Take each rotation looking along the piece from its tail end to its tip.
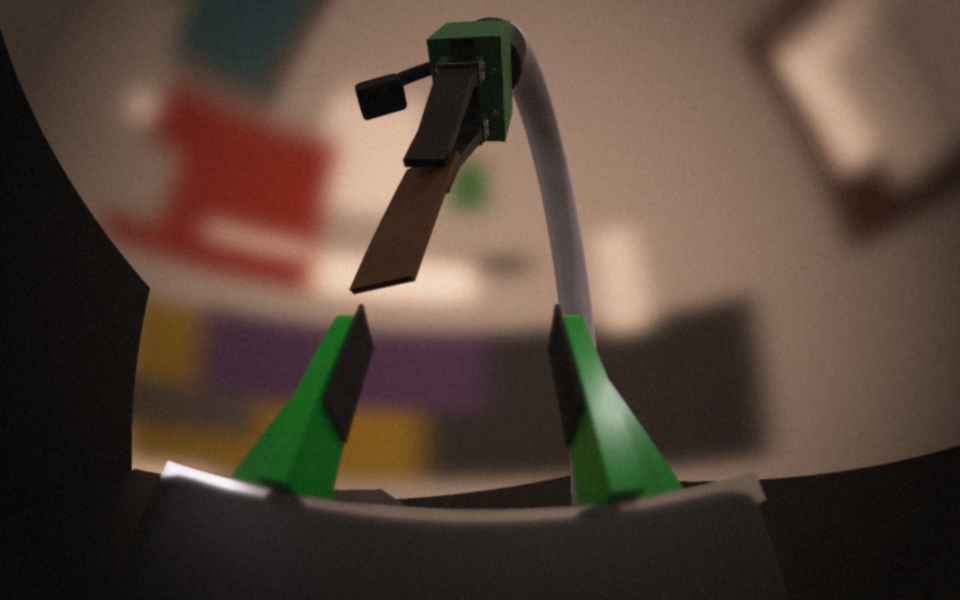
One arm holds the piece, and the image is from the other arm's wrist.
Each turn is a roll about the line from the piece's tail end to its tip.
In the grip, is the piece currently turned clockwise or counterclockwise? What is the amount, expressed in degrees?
22° clockwise
